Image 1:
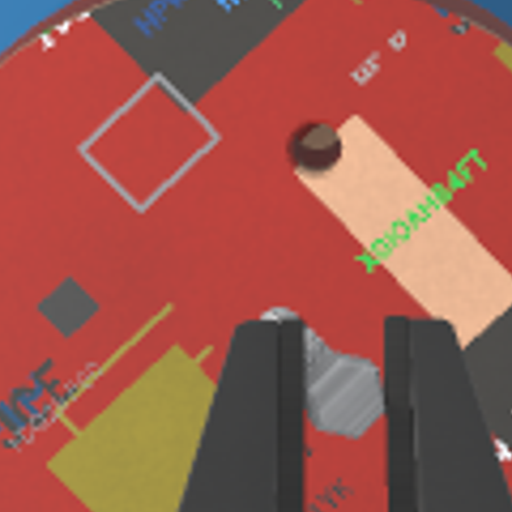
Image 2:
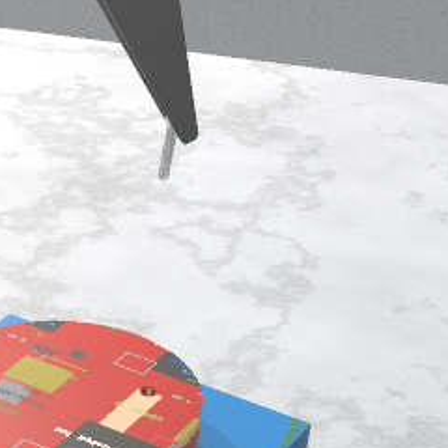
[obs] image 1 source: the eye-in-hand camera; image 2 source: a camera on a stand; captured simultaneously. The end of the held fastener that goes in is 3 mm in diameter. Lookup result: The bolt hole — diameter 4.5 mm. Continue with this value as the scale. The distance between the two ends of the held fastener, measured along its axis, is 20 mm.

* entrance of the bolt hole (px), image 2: (148, 391)
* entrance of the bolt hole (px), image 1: (317, 149)
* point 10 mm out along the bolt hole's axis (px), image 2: (151, 360)
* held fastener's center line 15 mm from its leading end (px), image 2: (172, 128)
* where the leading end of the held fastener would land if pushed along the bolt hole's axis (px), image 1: (290, 160)

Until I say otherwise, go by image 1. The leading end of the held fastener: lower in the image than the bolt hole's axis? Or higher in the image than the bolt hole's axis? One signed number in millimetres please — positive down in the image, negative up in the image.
1.0

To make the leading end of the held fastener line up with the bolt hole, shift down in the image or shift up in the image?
up
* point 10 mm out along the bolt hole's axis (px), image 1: (316, 169)
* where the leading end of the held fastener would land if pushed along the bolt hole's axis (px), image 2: (142, 387)
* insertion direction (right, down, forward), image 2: [-0.04, 0.76, 0.64]

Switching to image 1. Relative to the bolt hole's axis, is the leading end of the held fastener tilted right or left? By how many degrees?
left, 13.6 deg

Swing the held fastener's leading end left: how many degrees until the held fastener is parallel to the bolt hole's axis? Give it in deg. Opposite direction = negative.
-13.6

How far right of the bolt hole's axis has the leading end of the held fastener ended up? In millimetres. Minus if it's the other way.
-2.3

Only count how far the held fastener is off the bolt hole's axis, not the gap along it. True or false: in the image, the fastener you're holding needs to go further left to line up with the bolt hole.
False
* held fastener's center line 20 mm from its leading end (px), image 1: (348, 399)
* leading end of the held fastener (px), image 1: (278, 327)
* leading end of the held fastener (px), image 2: (162, 176)
